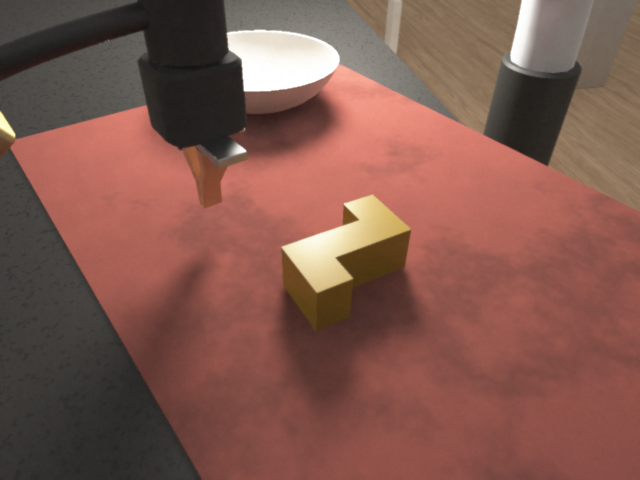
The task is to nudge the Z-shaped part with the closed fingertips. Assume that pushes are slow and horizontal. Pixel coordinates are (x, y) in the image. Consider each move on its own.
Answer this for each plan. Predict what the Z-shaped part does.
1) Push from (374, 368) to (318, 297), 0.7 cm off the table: It slides, and turns clockwise by about 25° (seen from above).
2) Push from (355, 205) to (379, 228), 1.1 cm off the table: It slides, and turns clockwise by about 20° (seen from above).
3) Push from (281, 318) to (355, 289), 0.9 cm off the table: It slides, and turns counterclockwise by about 20° (seen from above).
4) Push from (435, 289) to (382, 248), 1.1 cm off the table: It slides, and turns counterclockwise by about 25° (seen from above).
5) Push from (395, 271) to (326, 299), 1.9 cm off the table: It slides, and turns clockwise by about 20° (seen from above).
